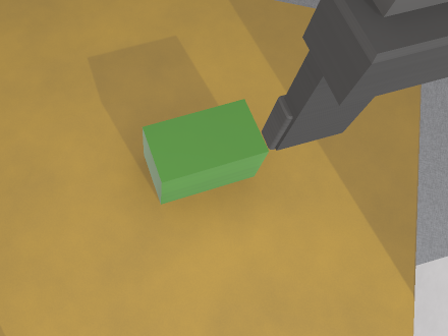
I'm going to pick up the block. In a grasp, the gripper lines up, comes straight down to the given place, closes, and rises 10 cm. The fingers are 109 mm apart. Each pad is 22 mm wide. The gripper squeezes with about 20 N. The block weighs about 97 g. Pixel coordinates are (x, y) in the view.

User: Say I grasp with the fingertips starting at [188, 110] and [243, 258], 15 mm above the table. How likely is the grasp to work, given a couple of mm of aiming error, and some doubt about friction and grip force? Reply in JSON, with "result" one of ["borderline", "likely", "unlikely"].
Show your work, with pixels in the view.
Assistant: Way in: clear.
The fingers overlap it by 24 mm from their tips.
Width at the pads: 39 mm
Once gripped, the pads press on it head-on.
Weight: about 97 g
Center of mass: [201, 153], 3 mm horizontally from the middle of where it's gripped
The pads can hold that.
Answer: {"result": "likely"}
